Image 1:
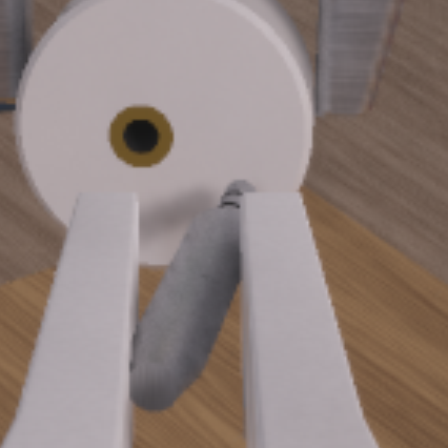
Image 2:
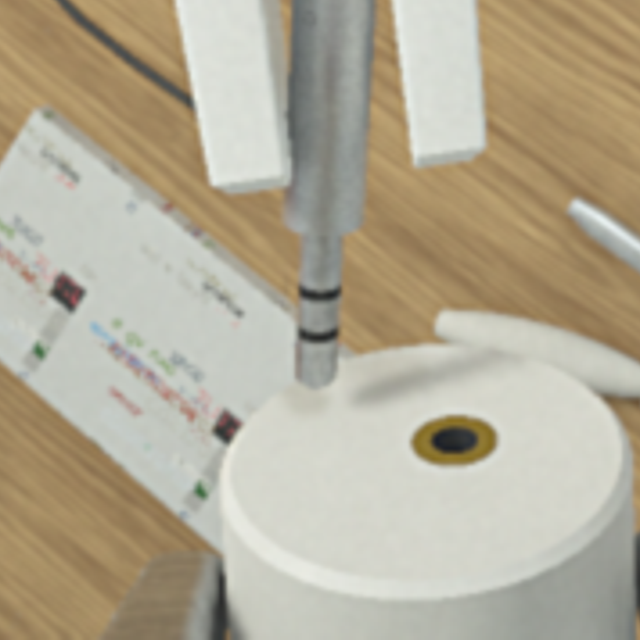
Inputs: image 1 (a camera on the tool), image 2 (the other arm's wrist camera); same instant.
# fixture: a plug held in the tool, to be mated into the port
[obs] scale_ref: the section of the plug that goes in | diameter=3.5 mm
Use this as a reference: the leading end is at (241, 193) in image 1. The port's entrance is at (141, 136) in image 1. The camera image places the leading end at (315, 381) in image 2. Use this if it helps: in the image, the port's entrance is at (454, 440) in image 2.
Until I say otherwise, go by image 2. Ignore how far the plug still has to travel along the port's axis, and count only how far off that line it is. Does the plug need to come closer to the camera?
Yes.
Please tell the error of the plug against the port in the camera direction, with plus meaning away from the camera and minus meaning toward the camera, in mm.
+5.4 mm
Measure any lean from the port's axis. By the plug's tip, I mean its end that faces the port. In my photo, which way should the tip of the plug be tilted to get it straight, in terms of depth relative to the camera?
Away from the camera
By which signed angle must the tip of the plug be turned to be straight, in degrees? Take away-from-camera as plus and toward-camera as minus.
+2°
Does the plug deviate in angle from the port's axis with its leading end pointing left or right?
Left
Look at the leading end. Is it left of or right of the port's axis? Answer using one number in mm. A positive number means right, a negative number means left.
-11.0
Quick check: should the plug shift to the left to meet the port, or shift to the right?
It should shift to the right.
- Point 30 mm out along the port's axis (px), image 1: (105, 224)
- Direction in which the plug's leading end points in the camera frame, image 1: [0.18, -0.34, 0.92]
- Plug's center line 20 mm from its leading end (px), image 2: (326, 148)
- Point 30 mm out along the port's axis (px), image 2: (440, 80)
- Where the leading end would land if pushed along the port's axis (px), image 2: (317, 413)
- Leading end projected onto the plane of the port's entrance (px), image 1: (243, 185)
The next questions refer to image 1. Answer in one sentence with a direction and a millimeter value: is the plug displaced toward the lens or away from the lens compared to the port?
It is displaced 2.2 mm away from the lens.
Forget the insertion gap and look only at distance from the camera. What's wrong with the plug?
Too far from the camera.
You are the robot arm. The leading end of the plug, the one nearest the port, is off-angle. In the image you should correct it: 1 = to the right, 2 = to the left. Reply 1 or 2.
2
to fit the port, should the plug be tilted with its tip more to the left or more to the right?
left
